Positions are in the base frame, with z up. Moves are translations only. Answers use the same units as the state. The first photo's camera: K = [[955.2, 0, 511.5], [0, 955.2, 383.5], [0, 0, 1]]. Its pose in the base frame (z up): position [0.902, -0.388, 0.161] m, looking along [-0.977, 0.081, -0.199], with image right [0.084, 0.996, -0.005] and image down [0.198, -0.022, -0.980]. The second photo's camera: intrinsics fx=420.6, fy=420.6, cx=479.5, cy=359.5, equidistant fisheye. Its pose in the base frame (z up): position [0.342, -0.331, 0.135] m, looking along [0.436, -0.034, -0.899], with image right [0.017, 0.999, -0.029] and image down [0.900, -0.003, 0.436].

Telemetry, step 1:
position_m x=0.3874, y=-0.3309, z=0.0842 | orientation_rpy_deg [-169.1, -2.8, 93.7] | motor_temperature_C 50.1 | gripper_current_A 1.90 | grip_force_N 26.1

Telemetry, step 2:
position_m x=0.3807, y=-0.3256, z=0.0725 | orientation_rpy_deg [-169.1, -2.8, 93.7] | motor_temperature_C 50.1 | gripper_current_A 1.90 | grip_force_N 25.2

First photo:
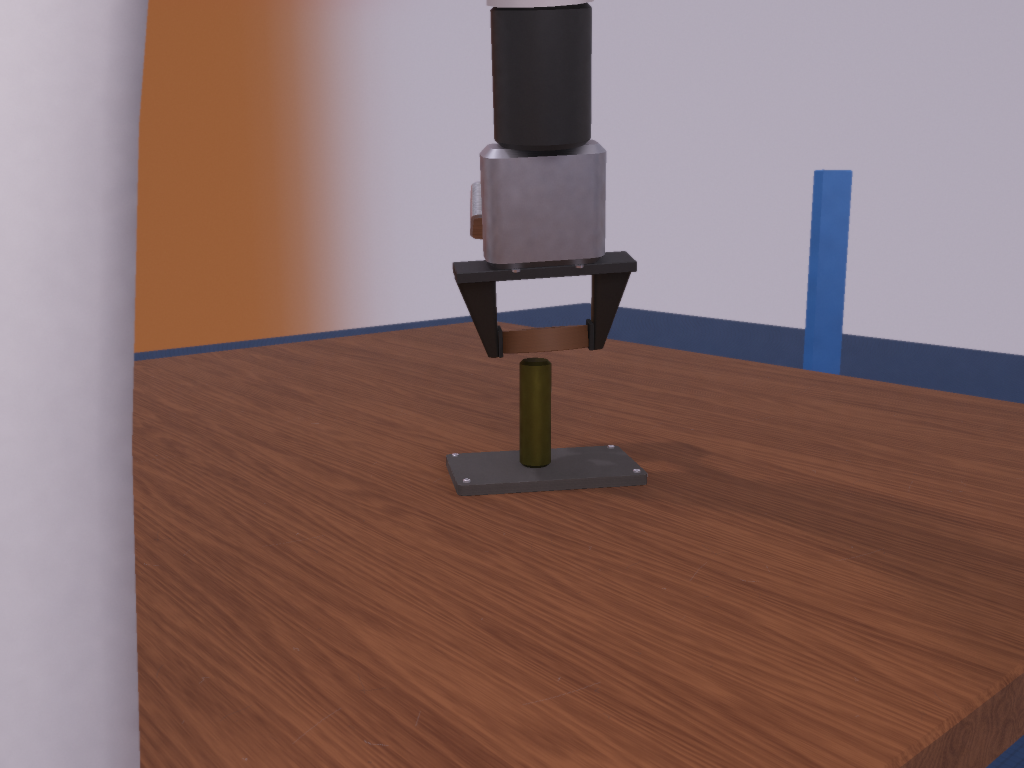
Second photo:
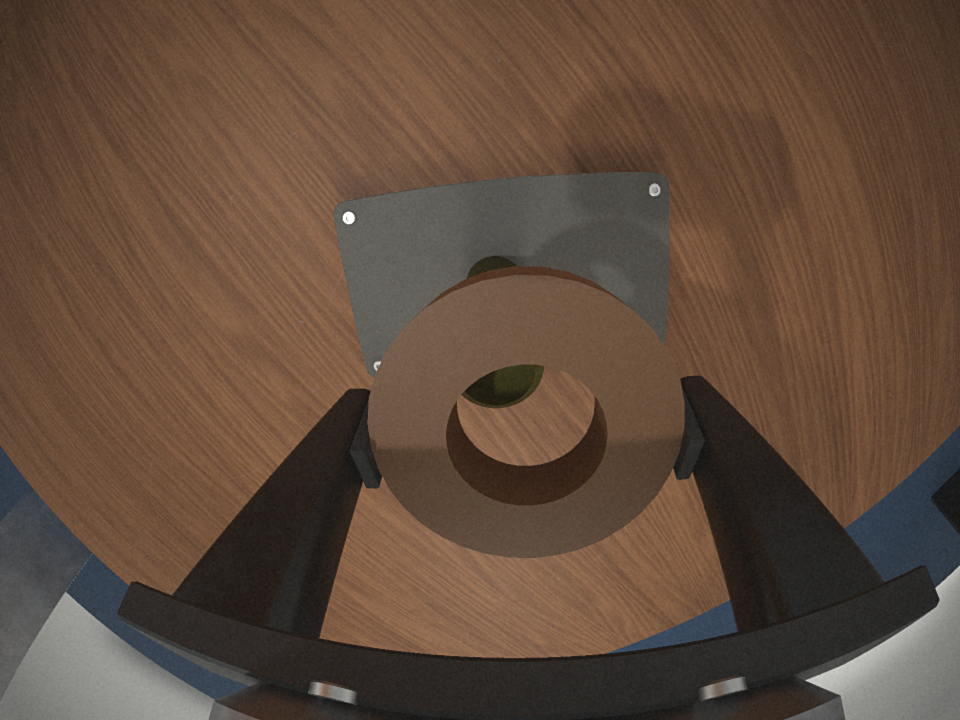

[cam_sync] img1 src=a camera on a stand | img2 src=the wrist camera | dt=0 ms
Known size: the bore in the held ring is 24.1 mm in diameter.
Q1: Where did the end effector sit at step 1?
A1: x=0.3874, y=-0.3309, z=0.0842
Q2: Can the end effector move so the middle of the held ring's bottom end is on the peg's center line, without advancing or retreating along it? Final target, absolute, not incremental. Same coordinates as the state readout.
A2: x=0.3770, y=-0.3308, z=0.0725
